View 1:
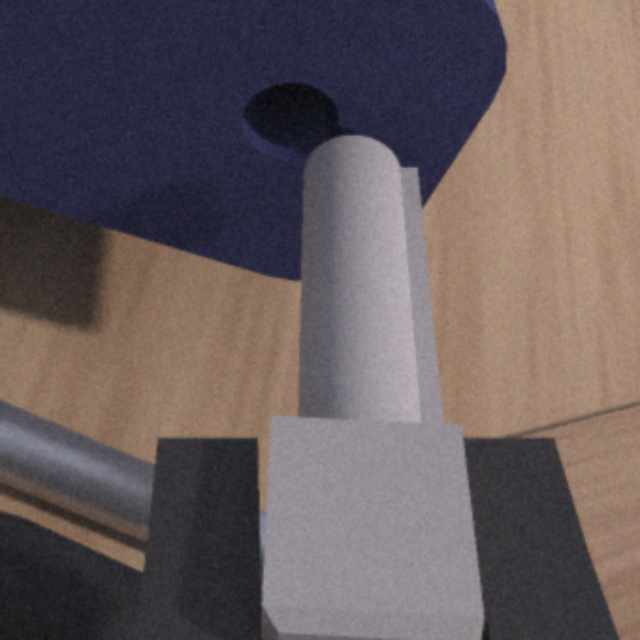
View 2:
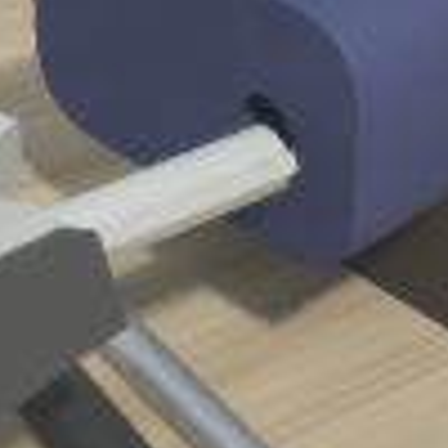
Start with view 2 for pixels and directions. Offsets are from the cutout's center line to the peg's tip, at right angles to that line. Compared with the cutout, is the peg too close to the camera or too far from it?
Too close

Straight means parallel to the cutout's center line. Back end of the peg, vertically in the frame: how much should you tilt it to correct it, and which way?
5.8°, down

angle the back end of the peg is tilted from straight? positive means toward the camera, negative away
-1.5°

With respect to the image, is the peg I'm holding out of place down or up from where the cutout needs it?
down

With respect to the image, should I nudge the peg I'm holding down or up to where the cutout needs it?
up

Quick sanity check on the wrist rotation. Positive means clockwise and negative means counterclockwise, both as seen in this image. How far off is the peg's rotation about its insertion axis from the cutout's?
-22.4°

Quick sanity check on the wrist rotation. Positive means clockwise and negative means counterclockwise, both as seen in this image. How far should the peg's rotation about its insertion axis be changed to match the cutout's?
22.4°

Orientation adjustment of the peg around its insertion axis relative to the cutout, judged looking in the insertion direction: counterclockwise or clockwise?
clockwise
